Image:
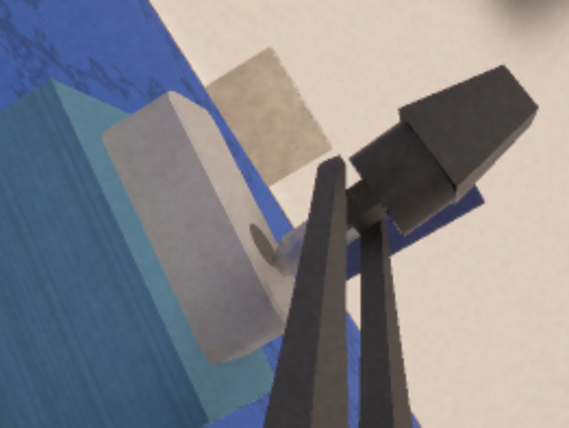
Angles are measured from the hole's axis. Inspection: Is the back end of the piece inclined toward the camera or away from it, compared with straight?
The back end is inclined 7° away from the camera.
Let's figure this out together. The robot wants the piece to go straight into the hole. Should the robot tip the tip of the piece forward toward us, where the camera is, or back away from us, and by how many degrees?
Back away from us, 7 degrees.
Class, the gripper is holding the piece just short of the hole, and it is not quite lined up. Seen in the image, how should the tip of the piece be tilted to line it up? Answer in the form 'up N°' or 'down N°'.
up 6°
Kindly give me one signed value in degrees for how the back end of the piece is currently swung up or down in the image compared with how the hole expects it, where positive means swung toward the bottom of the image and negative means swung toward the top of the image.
-6°
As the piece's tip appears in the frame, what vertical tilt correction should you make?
Tip tilted up
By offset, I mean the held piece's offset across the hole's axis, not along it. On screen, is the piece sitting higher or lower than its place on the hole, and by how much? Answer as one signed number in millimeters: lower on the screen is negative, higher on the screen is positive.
-5 mm
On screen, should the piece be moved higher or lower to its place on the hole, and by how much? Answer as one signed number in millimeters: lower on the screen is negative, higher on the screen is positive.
+5 mm
